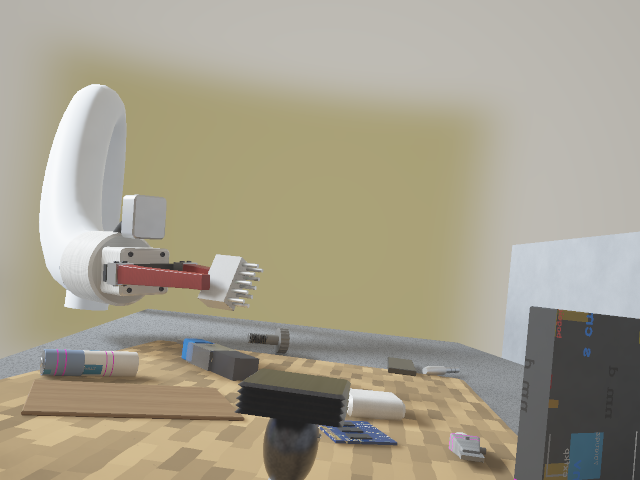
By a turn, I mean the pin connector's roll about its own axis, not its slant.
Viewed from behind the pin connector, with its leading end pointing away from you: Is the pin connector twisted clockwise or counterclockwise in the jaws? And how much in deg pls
Counterclockwise, 31°
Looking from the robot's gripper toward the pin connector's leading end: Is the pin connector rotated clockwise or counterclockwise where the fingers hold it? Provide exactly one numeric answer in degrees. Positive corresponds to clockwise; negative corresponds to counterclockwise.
-31
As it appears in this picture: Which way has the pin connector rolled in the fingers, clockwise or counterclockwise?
Clockwise
